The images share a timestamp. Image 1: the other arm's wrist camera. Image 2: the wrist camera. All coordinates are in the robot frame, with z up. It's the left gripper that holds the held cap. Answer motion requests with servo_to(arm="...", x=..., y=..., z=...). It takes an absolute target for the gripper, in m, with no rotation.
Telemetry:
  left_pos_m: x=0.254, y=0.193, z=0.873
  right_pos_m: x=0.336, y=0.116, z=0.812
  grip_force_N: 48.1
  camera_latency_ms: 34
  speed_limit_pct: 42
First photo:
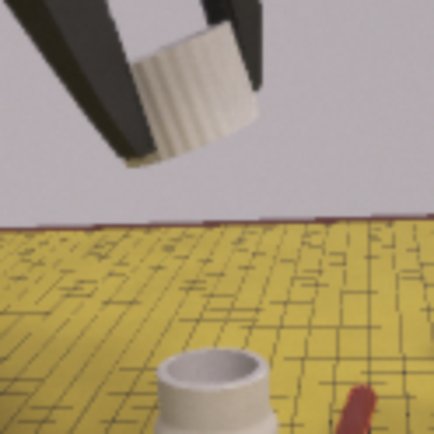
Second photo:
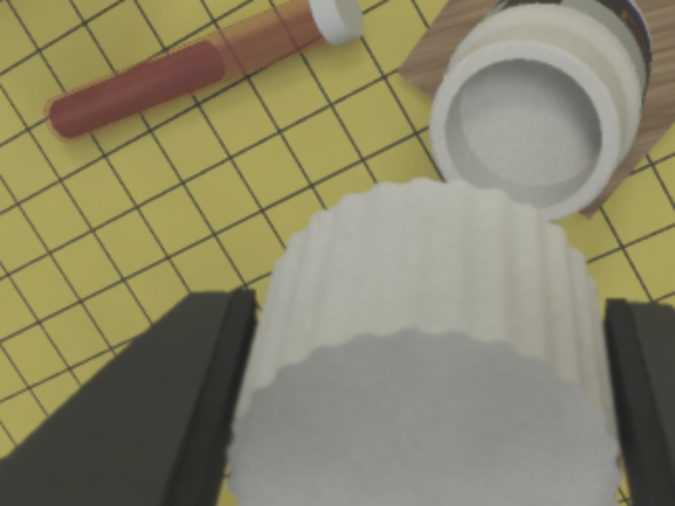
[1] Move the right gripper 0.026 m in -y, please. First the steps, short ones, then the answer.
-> Now at x=0.336, y=0.116, z=0.812
Move by x=0.000, y=-0.026, z=0.000
x: 0.336 + 0.000 = 0.336
y: 0.116 - 0.026 = 0.090
z: 0.812 + 0.000 = 0.812
Final answer: servo_to(arm="right", x=0.336, y=0.090, z=0.812)
